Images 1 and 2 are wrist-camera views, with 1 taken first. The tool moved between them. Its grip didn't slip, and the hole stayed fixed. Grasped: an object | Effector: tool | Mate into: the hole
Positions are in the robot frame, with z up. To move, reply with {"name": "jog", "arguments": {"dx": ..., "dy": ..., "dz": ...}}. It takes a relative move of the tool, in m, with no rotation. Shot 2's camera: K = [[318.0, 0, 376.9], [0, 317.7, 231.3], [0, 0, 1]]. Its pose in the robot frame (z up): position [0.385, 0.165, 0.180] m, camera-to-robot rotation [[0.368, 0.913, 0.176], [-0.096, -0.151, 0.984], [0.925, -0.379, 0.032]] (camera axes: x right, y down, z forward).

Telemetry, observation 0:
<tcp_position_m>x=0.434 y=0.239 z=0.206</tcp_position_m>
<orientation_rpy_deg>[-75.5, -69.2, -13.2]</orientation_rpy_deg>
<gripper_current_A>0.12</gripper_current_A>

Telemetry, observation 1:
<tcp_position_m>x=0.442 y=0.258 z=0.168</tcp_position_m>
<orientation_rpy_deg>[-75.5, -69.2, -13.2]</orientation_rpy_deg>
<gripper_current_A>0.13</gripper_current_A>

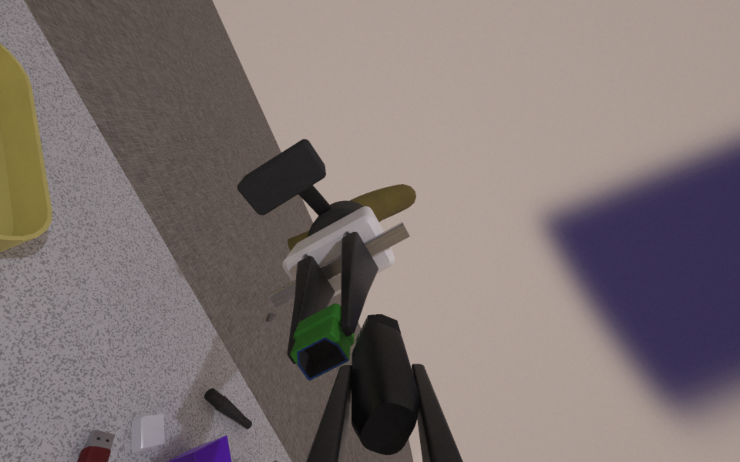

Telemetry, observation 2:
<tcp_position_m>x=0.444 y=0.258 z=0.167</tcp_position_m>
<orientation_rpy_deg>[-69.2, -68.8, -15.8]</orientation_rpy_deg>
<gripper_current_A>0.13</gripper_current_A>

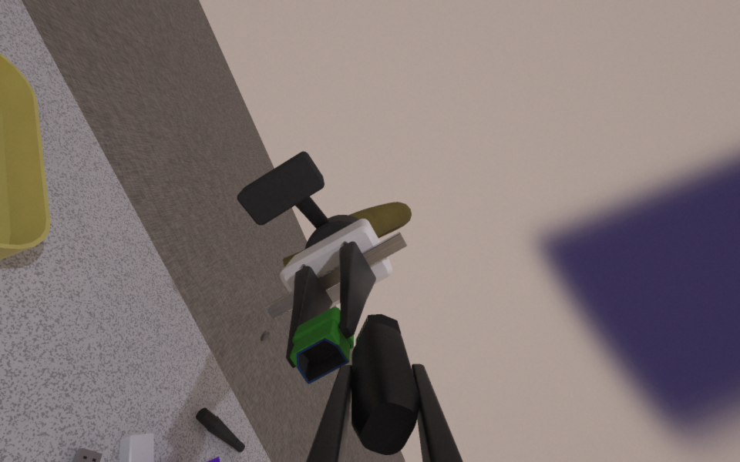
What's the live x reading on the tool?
0.444 m

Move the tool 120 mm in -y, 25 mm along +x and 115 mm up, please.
{"name": "jog", "arguments": {"dx": 0.025, "dy": -0.120, "dz": 0.115}}

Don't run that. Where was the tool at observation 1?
x=0.442 y=0.258 z=0.168

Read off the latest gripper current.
0.13 A
